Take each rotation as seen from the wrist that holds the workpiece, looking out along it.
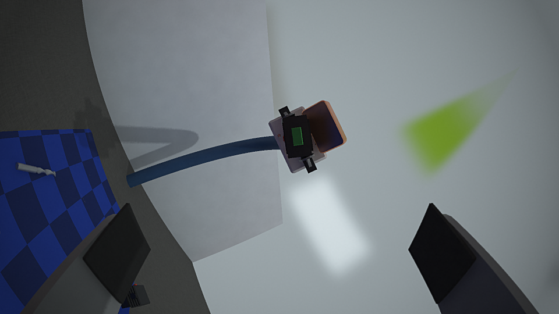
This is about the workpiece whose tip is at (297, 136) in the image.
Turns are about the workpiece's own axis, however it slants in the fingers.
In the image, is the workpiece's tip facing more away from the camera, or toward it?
Toward
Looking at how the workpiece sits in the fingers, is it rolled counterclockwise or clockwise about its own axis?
Counterclockwise
